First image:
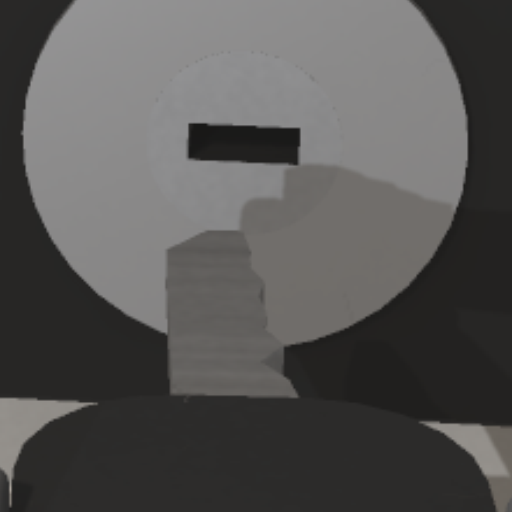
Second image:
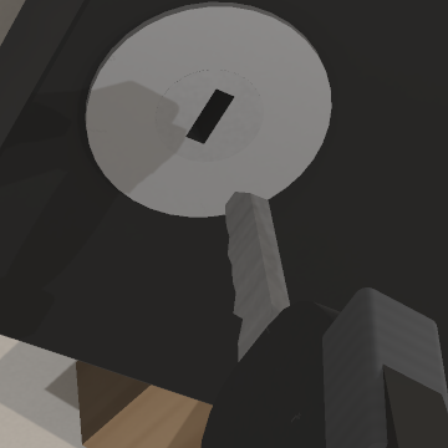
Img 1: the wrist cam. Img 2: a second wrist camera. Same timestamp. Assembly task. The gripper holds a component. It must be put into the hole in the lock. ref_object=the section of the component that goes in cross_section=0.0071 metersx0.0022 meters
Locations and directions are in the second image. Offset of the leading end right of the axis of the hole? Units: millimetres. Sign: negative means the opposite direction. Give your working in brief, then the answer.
Leading end at [238, 202], hole at [210, 116]
Gap along the axis ≈ 18.3 mm
Pushed straight in, it lands at [214, 113]
Its miss has a component of 5.7 px right
Scale that way ≈ 8.35 px/mm
Offset = 5.7 / 8.35 = 0.7 mm
Final answer: 0.7
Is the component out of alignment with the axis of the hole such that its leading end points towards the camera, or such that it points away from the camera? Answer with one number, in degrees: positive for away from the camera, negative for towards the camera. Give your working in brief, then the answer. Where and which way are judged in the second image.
If it were straight, the component would be seen about 37° from end-on
It's seen about 40° from end-on
Its tail end leans 40 - 37 = 3° away from the camera, so its leading end points towards the camera
Final answer: -3
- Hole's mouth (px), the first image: [243, 143]
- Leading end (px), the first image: [224, 247]
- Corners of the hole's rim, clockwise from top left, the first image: [188, 122], [300, 128], [298, 164], [187, 159]
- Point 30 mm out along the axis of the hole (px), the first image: [229, 338]
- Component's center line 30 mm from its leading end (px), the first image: [248, 500]
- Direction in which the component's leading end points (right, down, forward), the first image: [0.02, -0.24, 0.97]
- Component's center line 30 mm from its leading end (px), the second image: [276, 413]
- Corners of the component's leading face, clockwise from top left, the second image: [235, 191], [252, 198], [242, 212], [224, 205]
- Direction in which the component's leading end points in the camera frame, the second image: [-0.08, -0.55, 0.83]
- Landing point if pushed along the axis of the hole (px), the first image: [233, 139]
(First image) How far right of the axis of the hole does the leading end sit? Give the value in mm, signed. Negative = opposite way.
-0.7
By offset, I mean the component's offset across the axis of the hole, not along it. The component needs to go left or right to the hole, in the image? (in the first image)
Right
